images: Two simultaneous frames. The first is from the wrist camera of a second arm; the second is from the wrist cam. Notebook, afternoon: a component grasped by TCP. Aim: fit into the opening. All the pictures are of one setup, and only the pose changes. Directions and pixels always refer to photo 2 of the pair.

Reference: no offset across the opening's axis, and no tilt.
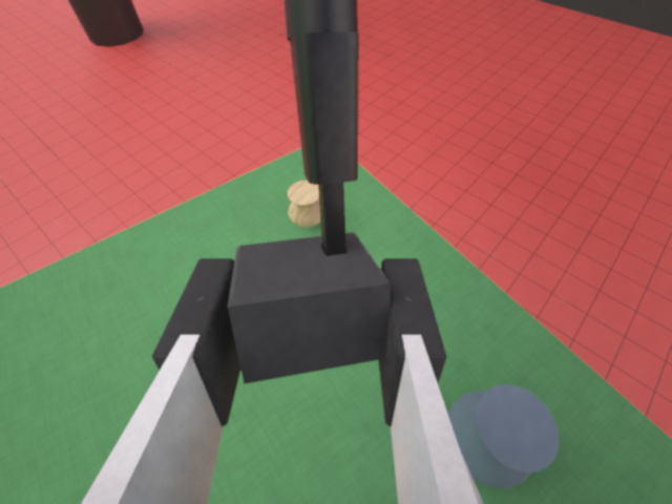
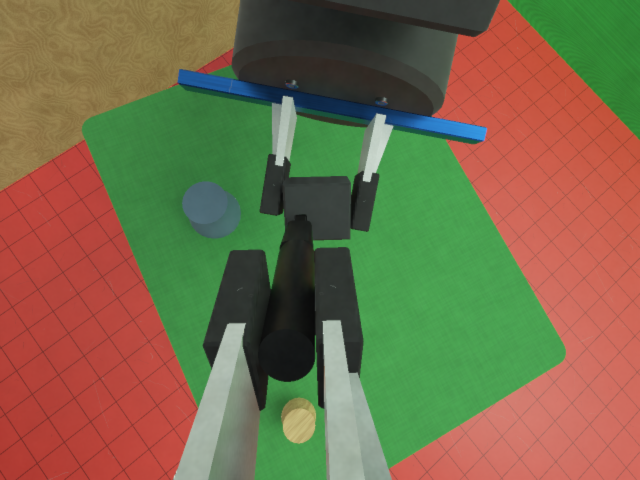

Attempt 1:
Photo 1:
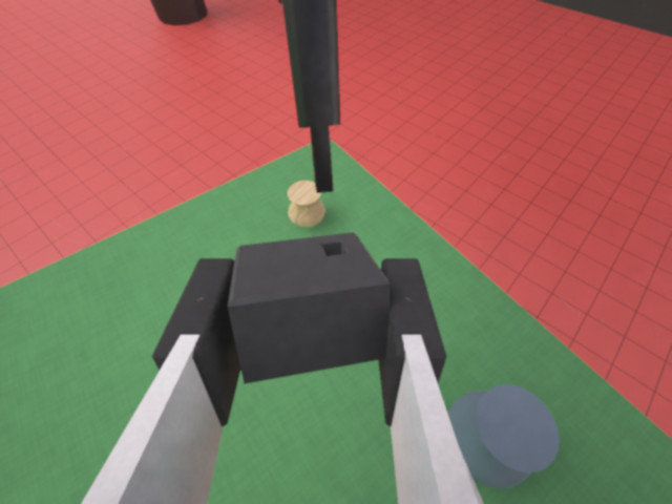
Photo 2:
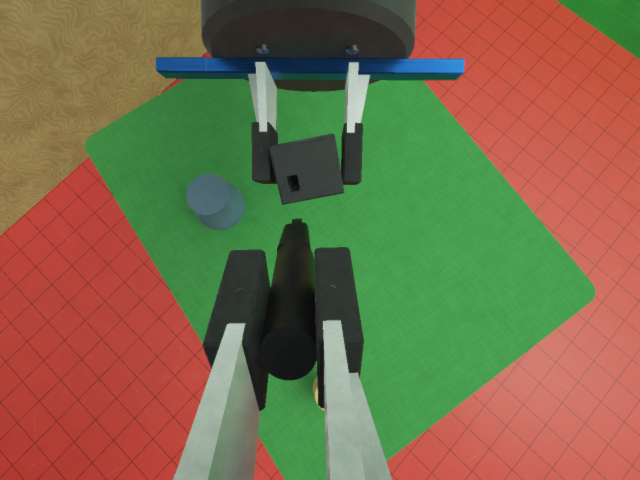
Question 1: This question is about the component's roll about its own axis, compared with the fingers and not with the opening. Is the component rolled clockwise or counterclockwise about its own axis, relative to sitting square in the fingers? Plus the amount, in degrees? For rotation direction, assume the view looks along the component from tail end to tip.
4° counterclockwise
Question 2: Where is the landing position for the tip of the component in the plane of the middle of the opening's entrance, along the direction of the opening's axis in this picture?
(298, 219)

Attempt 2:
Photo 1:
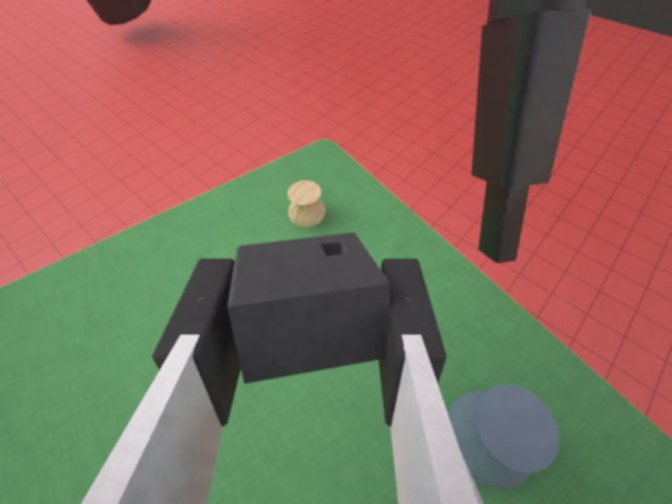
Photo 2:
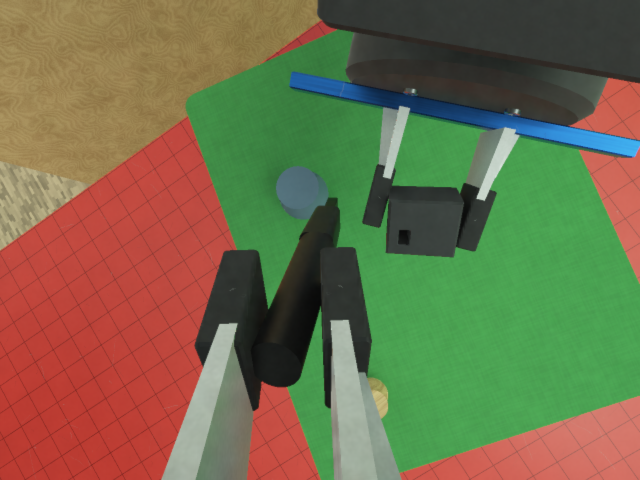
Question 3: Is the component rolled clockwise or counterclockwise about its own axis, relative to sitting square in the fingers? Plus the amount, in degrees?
1° counterclockwise
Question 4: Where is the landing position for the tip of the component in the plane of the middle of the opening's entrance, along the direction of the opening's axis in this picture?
(333, 204)

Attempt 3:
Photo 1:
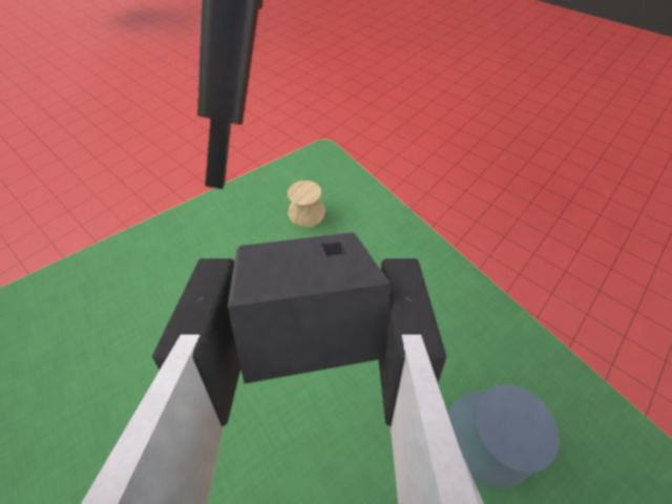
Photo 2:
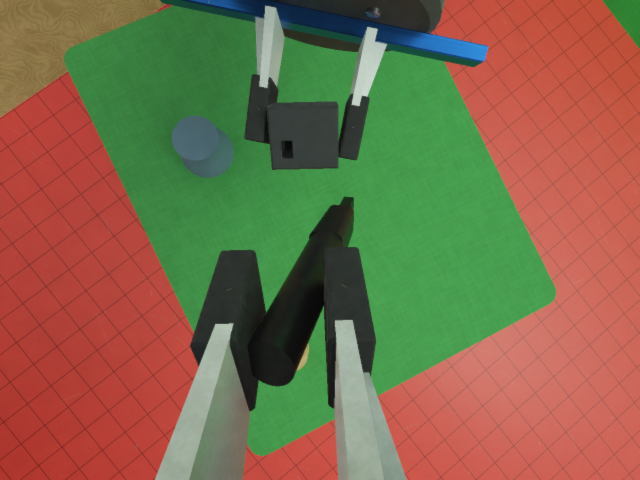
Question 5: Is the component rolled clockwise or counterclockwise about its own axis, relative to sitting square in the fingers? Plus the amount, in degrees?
0°
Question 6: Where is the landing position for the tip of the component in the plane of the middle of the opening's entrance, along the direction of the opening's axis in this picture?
(346, 194)

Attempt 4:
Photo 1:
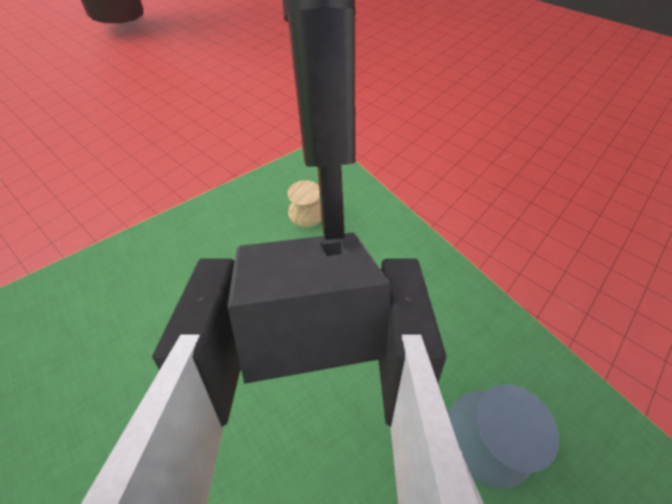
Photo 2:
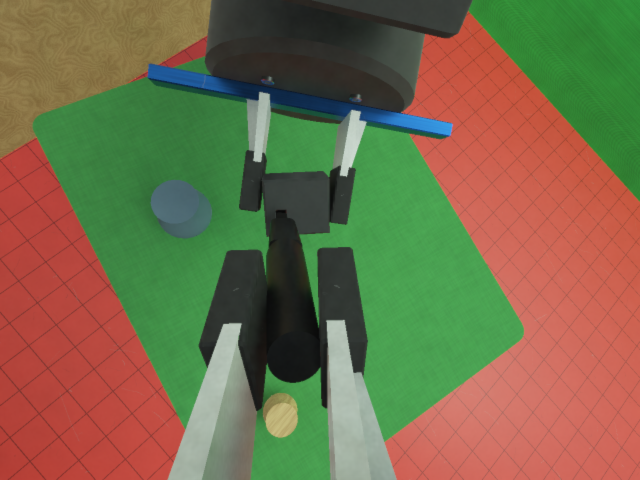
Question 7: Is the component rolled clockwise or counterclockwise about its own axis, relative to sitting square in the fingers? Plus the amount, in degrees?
4° clockwise
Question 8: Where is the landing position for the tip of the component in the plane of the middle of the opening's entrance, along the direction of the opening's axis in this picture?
(281, 217)
